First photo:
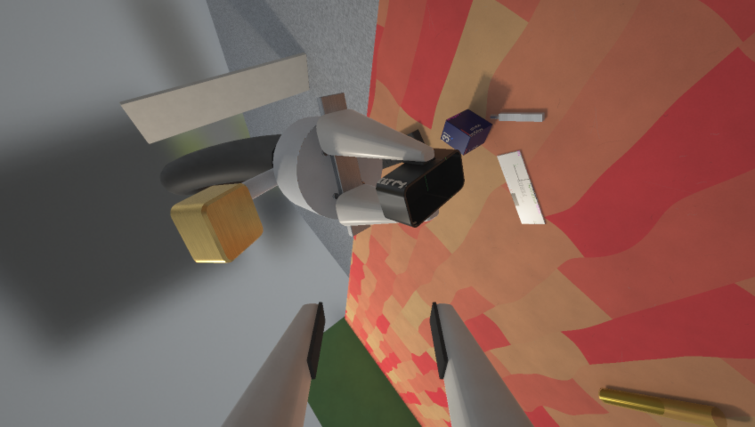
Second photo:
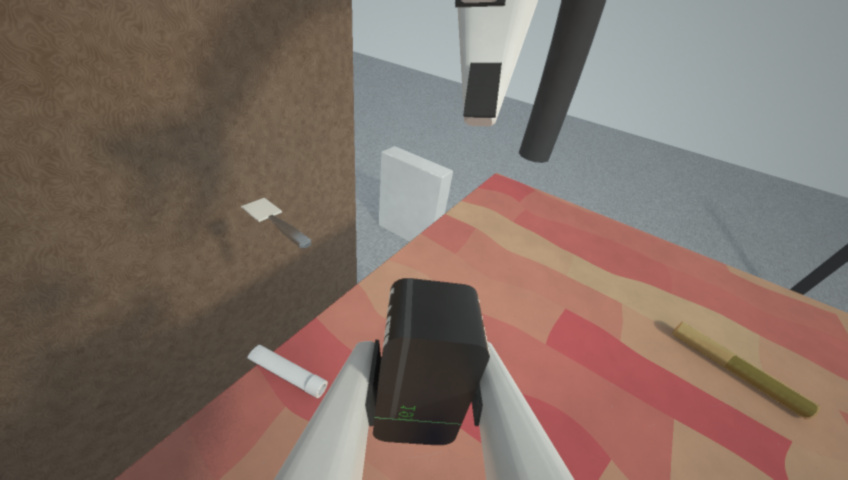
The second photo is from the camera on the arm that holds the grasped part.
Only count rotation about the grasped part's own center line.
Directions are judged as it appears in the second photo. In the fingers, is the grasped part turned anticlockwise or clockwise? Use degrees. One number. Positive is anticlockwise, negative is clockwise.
-8
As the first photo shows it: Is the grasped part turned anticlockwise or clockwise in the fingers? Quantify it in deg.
8 degrees anticlockwise
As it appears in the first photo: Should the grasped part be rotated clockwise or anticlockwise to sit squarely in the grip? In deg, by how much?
8 degrees clockwise
